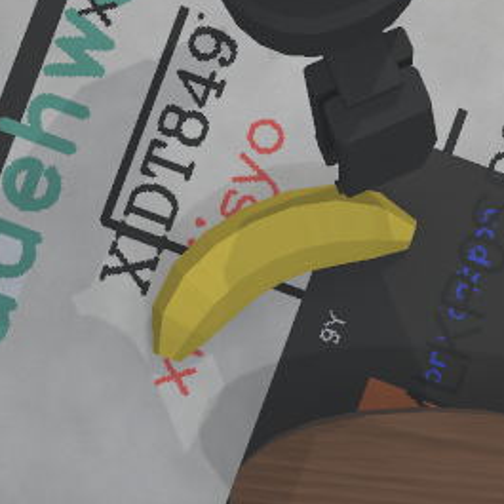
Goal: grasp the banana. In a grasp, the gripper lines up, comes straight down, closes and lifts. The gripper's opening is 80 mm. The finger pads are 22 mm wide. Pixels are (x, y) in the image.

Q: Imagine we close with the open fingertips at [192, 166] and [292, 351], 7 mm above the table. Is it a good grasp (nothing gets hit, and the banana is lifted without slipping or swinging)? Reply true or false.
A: true
